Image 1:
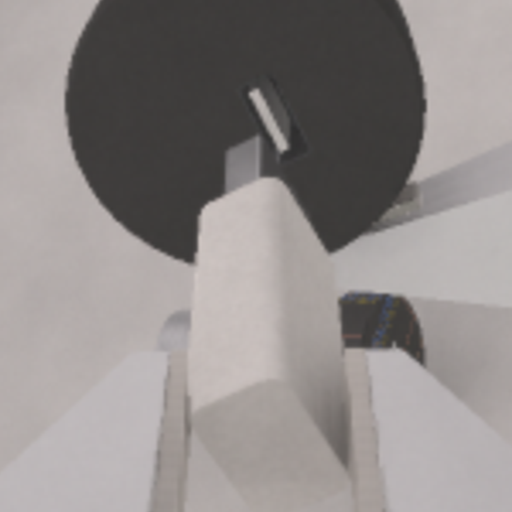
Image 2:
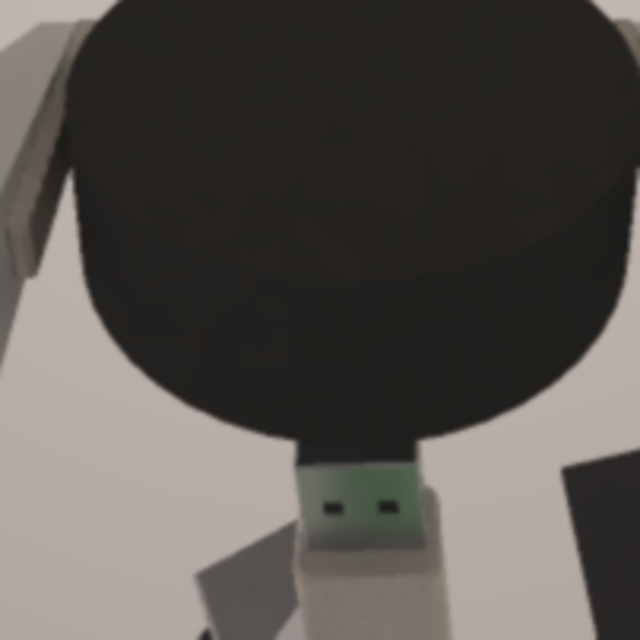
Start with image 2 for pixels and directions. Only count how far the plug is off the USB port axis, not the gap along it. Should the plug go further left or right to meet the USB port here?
right
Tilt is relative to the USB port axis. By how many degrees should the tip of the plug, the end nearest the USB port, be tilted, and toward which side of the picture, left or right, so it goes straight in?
5° to the right
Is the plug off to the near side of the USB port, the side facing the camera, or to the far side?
near
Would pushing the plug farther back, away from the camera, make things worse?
No
